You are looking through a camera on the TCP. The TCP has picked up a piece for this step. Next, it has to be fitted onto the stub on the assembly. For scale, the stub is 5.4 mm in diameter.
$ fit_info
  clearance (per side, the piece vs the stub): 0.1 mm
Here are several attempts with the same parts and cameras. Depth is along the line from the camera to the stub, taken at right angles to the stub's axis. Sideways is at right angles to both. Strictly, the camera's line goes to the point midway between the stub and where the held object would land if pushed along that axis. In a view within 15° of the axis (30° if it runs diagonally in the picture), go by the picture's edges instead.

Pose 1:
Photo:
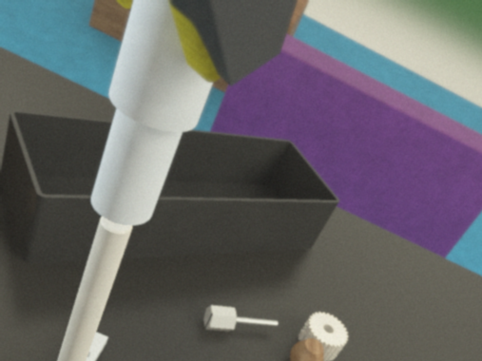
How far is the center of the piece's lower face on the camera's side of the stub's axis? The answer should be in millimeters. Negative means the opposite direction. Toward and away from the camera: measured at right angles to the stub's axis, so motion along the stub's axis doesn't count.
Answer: 0
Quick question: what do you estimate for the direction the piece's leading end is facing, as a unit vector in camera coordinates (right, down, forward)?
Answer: [-0.42, 0.74, 0.52]

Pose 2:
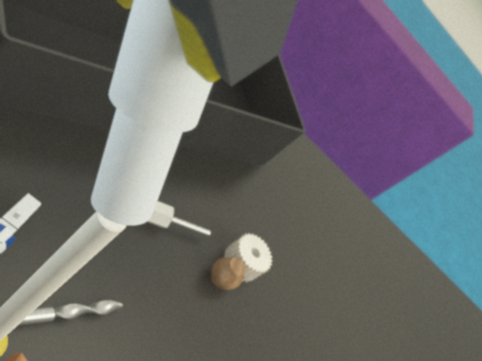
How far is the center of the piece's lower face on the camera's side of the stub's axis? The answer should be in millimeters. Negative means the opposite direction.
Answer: +1
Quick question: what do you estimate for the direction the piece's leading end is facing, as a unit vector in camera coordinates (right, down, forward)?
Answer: [-0.42, 0.74, 0.52]

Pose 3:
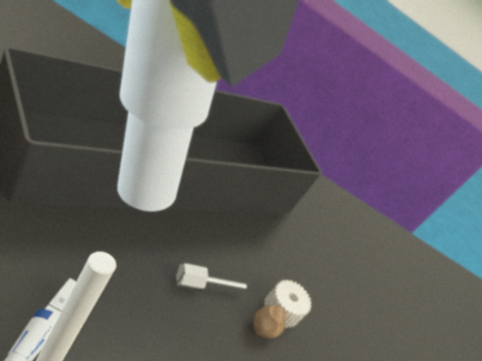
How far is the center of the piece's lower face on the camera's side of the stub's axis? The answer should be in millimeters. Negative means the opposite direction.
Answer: -1
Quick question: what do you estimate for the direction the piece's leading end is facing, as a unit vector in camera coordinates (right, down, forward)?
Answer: [-0.34, 0.66, 0.68]

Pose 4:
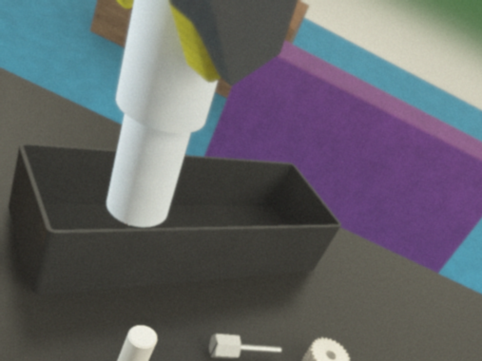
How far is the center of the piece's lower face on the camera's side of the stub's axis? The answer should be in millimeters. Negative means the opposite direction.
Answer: -7
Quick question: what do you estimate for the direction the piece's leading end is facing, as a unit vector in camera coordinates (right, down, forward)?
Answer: [-0.36, 0.75, 0.56]

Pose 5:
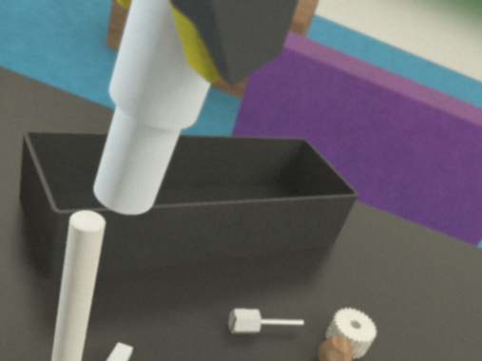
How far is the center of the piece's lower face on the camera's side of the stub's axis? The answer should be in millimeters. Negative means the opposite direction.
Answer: -6
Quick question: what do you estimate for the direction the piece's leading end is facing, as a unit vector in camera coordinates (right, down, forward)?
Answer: [-0.43, 0.68, 0.59]

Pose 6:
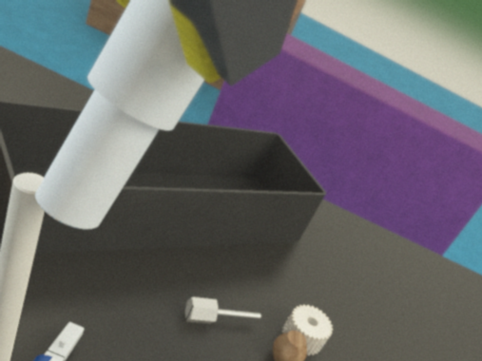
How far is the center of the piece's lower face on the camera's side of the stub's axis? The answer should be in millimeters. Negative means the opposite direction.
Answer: +8
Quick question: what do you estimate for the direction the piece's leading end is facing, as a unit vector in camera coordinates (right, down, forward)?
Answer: [-0.58, 0.77, 0.27]

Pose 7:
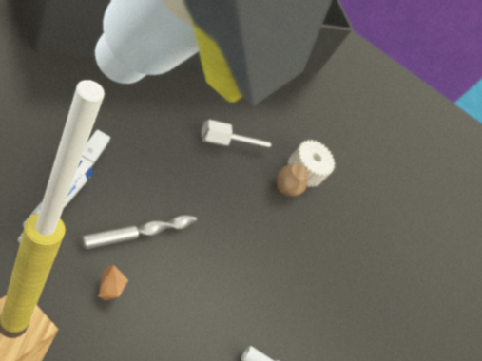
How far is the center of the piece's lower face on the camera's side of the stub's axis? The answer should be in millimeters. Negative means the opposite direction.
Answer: +1
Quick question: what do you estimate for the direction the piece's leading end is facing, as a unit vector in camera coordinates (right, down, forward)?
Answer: [-0.48, -0.07, 0.87]

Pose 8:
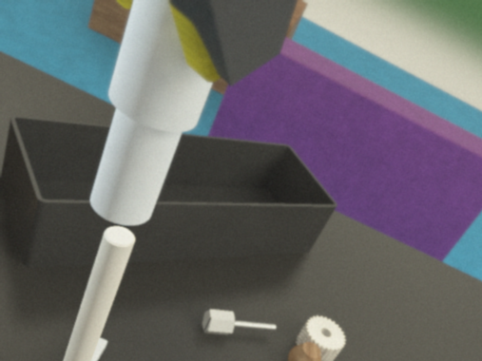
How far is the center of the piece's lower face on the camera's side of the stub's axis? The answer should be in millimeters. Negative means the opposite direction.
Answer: +2
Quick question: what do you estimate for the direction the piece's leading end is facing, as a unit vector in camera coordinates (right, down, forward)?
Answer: [-0.43, 0.74, 0.52]
